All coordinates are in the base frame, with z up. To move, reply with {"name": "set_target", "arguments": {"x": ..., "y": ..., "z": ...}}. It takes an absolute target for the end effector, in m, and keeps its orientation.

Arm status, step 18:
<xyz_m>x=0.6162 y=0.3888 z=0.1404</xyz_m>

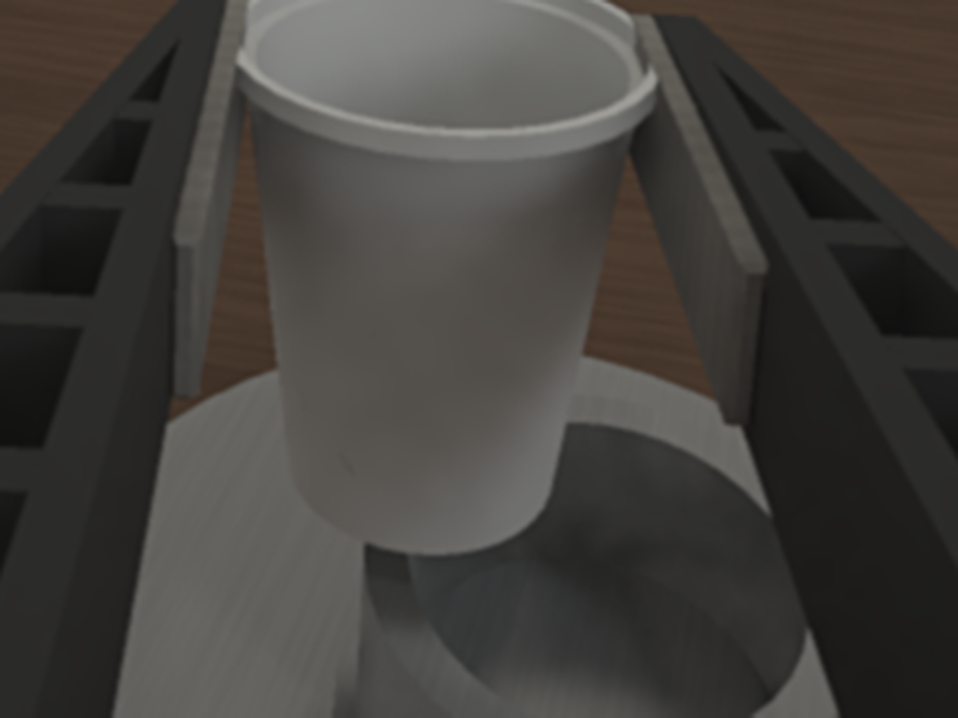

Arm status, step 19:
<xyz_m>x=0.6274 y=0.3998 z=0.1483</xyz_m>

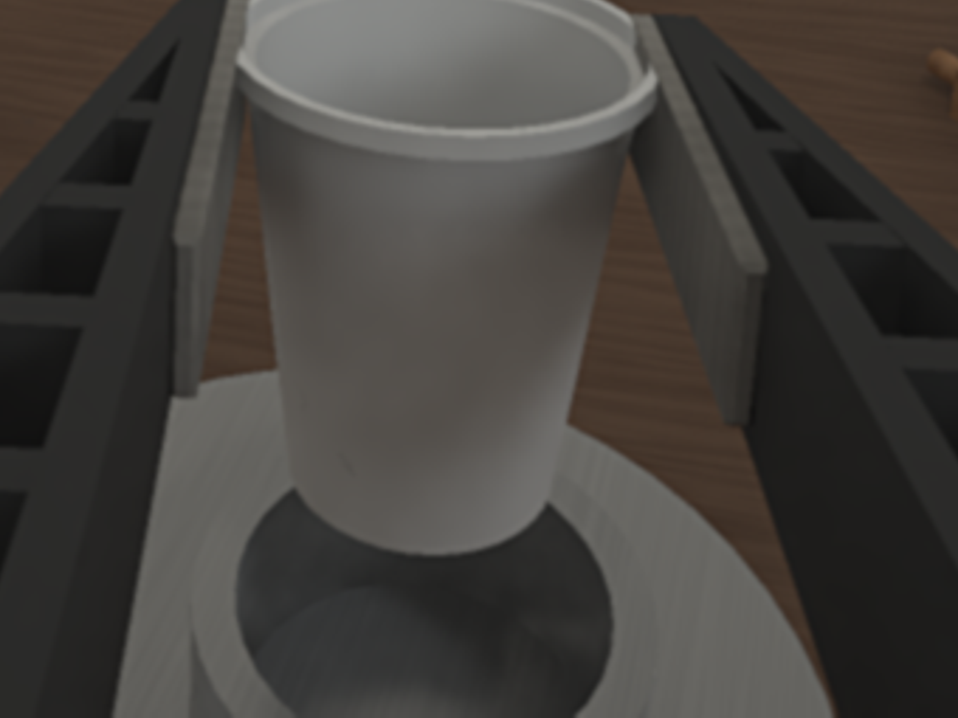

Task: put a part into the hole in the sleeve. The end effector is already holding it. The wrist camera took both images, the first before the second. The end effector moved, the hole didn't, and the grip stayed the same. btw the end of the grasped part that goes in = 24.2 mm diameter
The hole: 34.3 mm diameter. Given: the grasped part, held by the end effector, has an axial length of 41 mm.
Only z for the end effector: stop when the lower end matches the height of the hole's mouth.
{"name": "set_target", "arguments": {"x": 0.6274, "y": 0.3998, "z": 0.1375}}
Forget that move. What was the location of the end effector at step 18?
x=0.6162 y=0.3888 z=0.1404
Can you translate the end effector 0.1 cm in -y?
{"name": "set_target", "arguments": {"x": 0.6274, "y": 0.3988, "z": 0.1483}}
